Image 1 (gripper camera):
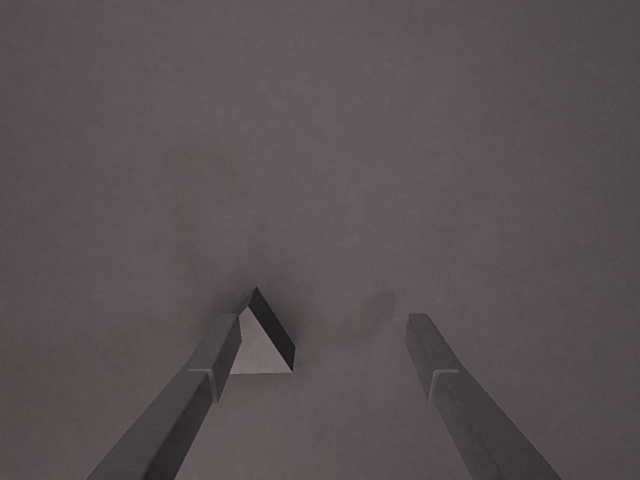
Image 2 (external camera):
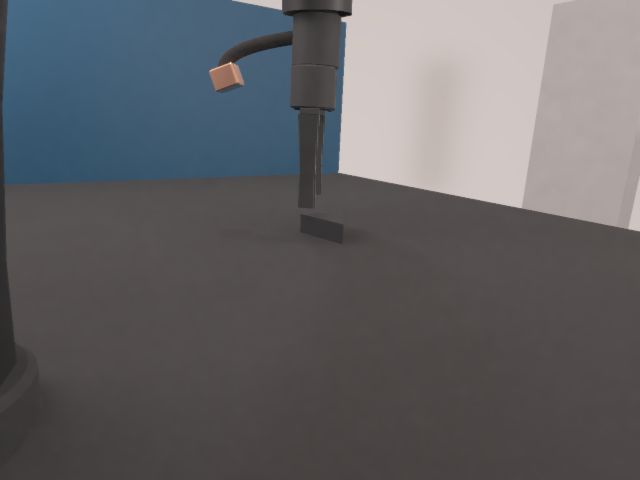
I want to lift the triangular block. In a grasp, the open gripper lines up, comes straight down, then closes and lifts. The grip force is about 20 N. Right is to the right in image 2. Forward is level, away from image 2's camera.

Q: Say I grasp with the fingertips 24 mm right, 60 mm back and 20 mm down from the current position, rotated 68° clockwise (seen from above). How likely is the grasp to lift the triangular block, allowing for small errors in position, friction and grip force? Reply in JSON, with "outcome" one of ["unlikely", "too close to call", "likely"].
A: {"outcome": "likely"}
